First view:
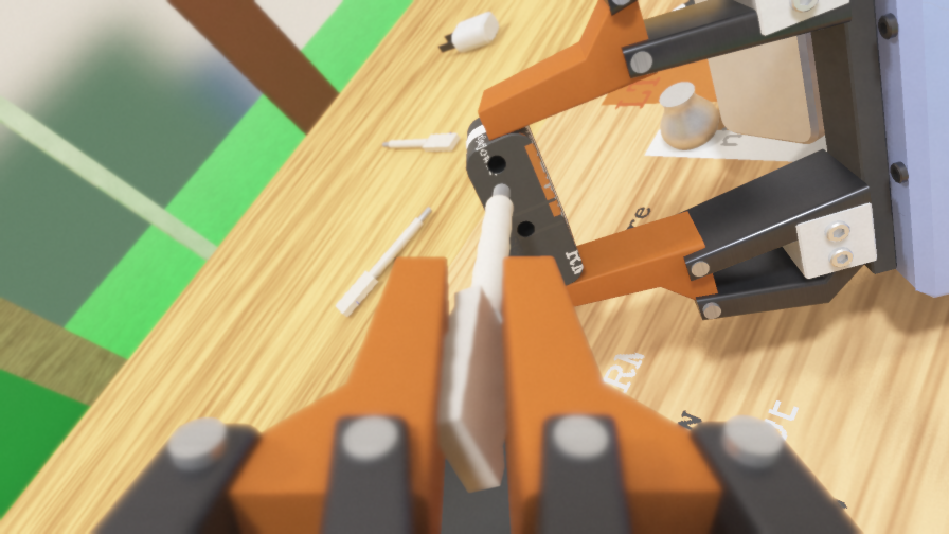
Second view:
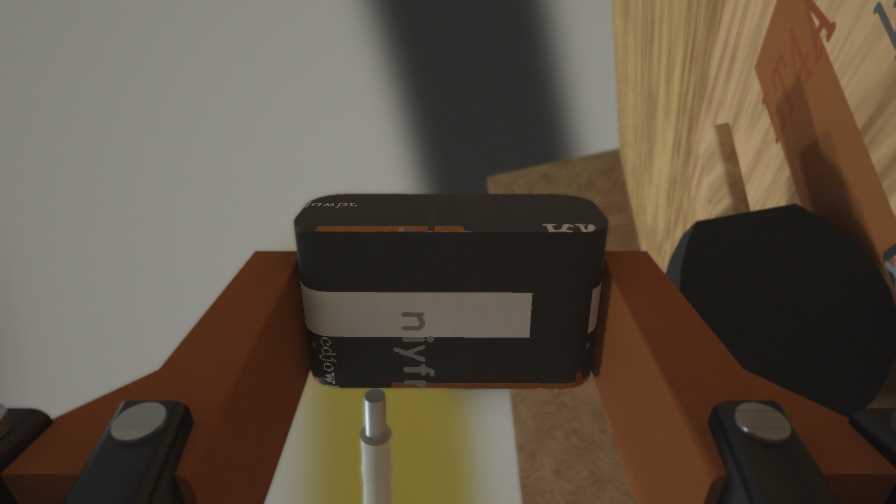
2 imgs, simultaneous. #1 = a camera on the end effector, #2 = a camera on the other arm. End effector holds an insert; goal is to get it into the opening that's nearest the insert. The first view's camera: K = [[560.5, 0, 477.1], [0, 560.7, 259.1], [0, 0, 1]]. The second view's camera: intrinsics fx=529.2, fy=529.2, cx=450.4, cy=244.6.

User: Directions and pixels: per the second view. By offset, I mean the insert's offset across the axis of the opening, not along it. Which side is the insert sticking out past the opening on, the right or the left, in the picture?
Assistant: right

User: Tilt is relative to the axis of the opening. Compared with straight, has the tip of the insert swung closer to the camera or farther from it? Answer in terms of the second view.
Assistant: closer

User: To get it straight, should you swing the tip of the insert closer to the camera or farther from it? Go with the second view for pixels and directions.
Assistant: farther

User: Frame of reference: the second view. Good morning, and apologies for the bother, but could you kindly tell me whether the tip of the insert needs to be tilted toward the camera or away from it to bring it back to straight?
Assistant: Away
